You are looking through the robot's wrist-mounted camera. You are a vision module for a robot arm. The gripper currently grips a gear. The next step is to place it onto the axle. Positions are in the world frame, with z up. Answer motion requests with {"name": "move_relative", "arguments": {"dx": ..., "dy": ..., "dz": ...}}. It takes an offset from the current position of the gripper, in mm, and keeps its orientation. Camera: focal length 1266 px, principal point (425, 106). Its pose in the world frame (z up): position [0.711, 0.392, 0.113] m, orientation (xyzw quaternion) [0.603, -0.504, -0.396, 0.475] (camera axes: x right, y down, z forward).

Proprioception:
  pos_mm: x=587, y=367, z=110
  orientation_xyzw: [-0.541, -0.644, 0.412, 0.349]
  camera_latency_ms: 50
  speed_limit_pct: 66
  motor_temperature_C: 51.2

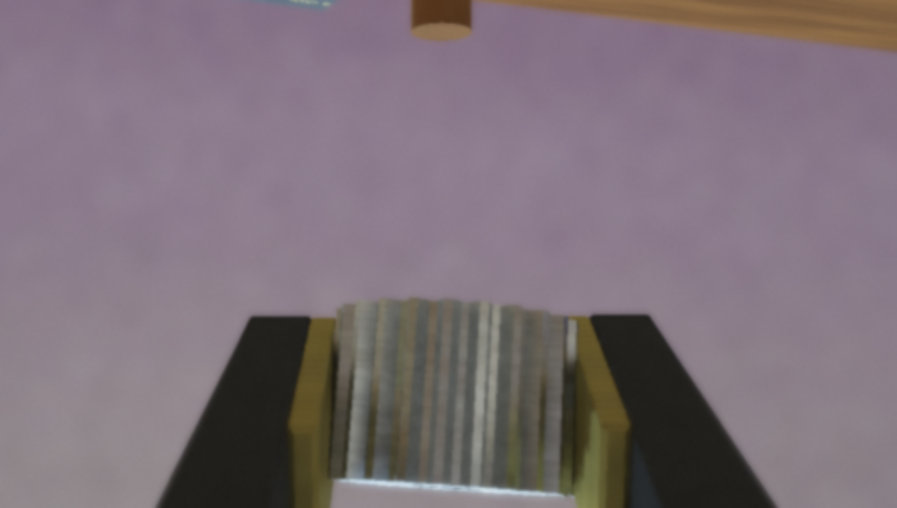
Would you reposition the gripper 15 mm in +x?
{"name": "move_relative", "arguments": {"dx": 15, "dy": 0, "dz": 0}}
